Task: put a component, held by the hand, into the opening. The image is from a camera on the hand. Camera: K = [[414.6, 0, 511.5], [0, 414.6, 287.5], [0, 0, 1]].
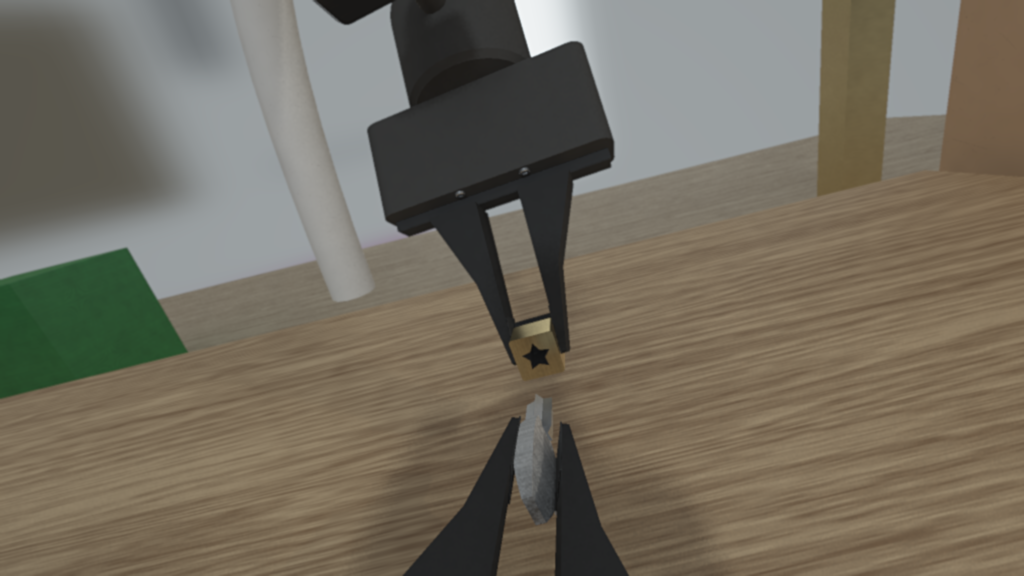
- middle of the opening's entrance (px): (536, 356)
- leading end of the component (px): (541, 404)
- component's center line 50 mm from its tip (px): (534, 509)
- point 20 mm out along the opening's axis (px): (533, 379)
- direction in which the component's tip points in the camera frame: [0.11, -0.34, 0.93]
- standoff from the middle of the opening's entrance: 27 mm
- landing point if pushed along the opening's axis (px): (544, 370)
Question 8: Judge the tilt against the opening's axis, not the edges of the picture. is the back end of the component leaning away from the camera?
yes
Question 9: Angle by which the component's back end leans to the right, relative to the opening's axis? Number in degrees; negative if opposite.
1
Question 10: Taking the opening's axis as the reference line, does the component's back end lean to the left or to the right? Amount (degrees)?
right, 1°
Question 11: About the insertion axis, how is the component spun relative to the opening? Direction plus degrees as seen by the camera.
CCW 5°
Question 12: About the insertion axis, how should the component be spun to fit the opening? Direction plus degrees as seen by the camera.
CW 5°
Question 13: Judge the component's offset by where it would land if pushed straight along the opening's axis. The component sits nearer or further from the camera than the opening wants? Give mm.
Further, 7 mm.
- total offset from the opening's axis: 8 mm
